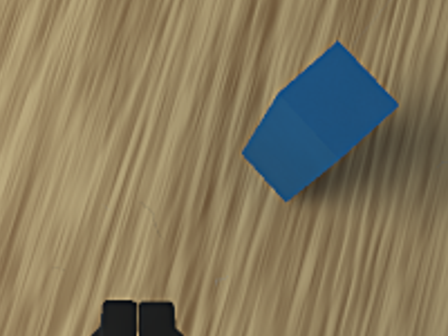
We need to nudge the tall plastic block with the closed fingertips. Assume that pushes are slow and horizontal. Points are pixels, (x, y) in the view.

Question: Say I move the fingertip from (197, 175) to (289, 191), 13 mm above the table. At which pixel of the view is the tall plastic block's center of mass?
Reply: (308, 133)

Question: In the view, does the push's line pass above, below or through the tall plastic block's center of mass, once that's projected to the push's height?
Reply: Below it

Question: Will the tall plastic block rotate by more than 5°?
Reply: Yes
